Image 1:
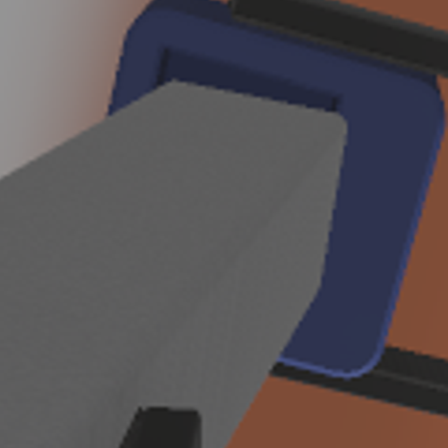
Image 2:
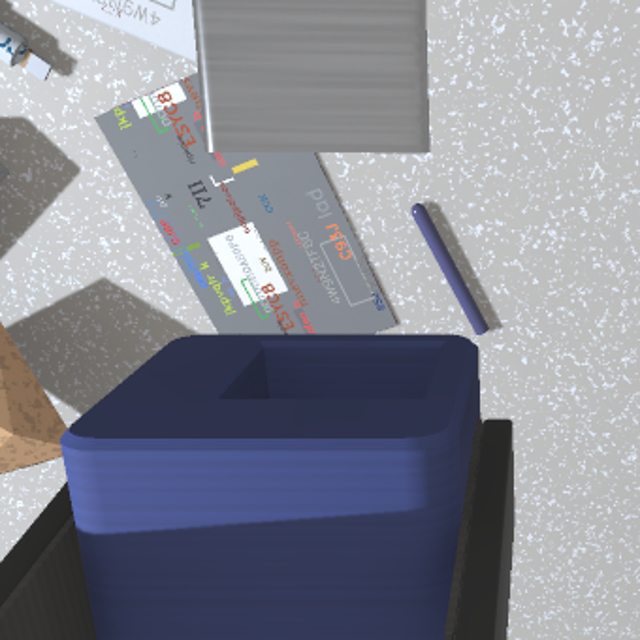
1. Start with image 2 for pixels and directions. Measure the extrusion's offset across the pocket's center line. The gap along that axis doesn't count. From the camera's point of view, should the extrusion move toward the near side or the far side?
Toward the far side.
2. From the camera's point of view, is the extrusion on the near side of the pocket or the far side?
The near side.
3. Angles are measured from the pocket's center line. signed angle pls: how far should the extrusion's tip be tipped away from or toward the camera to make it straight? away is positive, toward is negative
+6°
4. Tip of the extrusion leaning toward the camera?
Yes
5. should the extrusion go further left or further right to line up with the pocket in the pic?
further left
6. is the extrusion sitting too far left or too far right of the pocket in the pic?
too far right
